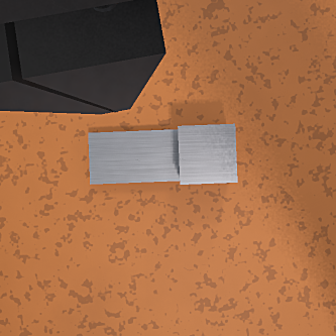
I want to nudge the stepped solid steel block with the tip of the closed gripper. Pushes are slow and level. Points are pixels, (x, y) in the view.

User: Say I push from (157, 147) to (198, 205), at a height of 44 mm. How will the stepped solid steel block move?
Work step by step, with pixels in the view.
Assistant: In the view, it goes mostly down.
The center of mass is at (183, 154).
The push's line passes left of the center of mass.
Pushing down, left of the center of mass, turns it counterclockwise.
Answer: It slides, and turns counterclockwise by about 15° (seen from above).
